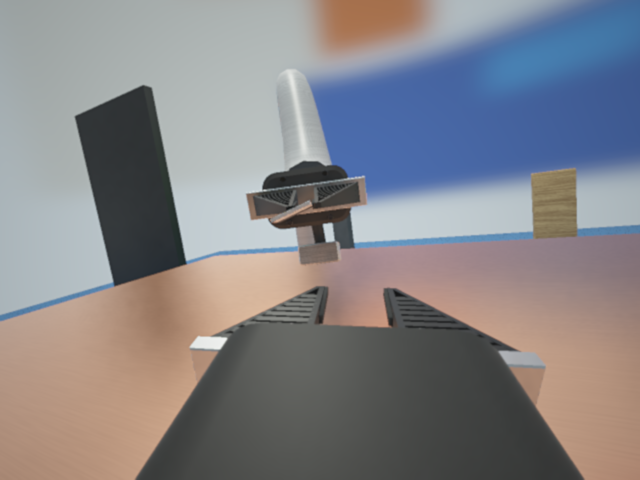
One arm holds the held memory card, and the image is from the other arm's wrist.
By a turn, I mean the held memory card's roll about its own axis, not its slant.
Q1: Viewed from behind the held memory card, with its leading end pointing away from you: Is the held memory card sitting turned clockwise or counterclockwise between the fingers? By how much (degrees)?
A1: 18 degrees clockwise
